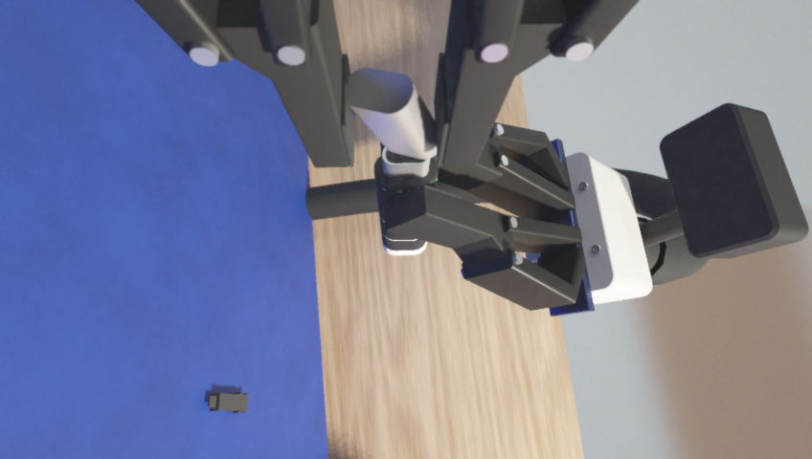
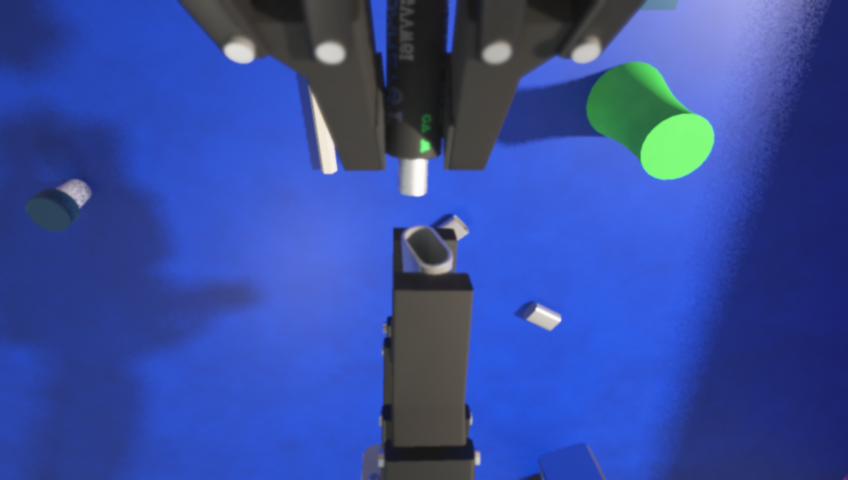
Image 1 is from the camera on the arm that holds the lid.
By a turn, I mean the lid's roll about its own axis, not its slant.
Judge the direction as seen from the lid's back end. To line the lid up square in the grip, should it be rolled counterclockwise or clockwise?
Counterclockwise
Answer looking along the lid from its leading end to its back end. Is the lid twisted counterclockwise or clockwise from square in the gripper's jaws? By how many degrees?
24 degrees counterclockwise
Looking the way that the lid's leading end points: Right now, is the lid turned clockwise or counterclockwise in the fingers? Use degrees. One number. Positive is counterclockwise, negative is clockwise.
-24
